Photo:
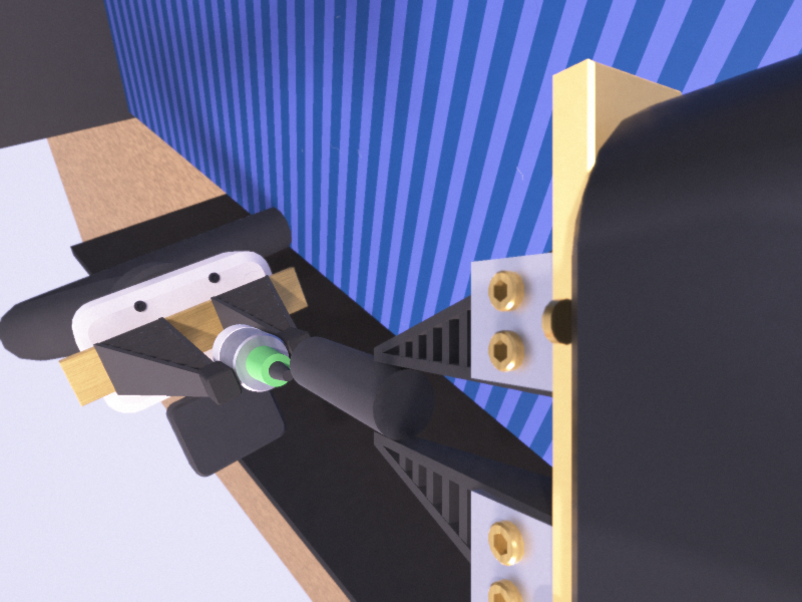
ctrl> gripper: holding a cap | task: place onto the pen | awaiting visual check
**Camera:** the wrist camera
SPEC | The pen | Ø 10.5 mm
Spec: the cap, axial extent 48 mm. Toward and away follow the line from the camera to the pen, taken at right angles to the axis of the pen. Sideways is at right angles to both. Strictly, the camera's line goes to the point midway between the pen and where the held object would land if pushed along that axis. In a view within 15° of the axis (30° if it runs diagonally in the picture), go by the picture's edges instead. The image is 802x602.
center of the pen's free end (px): [288, 375]
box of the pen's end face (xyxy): [282, 370, 293, 381]
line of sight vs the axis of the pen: 24°
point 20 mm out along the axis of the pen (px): [318, 391]
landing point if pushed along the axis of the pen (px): [311, 361]
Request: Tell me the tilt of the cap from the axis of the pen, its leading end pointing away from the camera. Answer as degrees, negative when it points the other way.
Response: 1
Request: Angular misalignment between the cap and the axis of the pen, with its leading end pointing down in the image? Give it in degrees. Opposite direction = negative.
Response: -1
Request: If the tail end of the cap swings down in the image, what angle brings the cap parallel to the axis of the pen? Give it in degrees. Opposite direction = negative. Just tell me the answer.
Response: -1
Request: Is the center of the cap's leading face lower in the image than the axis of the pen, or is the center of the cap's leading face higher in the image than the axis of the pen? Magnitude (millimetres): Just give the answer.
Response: higher, 6.2 mm
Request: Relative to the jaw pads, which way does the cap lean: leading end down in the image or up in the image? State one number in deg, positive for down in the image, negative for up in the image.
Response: -5
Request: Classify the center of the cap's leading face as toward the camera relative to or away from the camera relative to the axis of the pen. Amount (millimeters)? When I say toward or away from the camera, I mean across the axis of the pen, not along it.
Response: away, 4.5 mm
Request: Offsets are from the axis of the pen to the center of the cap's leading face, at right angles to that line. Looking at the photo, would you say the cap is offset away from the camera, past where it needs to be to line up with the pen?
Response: Yes
